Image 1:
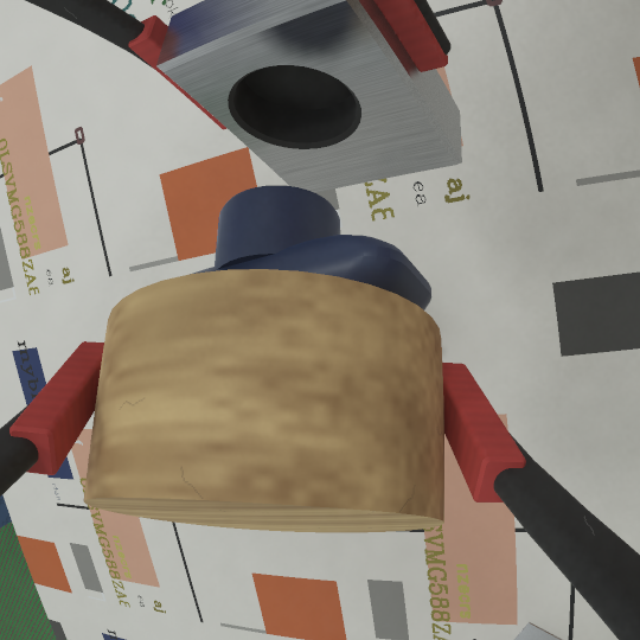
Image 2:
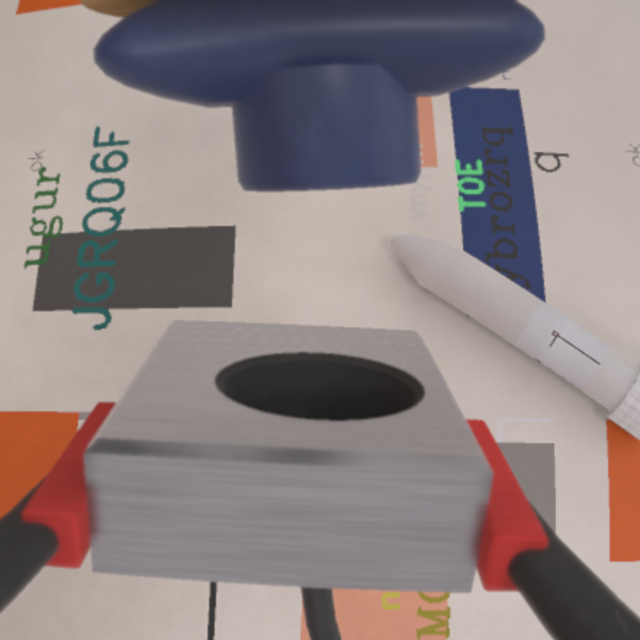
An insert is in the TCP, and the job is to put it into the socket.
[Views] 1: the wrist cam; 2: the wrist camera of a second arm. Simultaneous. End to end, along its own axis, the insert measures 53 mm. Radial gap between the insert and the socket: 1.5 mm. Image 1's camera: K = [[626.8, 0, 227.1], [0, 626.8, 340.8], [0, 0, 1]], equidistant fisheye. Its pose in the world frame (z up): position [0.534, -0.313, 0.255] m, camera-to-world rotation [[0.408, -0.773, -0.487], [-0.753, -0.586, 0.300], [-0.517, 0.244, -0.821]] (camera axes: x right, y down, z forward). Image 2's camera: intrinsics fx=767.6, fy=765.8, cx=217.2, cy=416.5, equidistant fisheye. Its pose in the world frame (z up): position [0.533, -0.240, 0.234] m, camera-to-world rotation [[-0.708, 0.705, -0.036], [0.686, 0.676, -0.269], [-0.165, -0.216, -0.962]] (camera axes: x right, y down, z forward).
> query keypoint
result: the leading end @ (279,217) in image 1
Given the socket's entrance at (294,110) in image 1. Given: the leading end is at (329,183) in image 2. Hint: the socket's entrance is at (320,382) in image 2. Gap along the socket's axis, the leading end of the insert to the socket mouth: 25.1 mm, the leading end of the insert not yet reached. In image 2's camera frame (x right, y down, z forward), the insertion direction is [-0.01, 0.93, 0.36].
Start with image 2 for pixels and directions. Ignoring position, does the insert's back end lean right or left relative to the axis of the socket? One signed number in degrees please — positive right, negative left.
-6

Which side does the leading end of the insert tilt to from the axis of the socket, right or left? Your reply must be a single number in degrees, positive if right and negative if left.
6

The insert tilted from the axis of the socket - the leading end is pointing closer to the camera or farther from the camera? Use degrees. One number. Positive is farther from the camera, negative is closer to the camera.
0

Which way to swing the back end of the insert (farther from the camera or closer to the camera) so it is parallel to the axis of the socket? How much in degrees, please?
0°
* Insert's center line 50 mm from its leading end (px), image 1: (264,500)
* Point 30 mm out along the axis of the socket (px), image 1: (276,241)
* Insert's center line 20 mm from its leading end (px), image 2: (317,20)
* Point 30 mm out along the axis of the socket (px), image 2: (330,143)
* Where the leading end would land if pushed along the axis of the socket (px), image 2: (320,382)
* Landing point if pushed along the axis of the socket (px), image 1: (294,110)
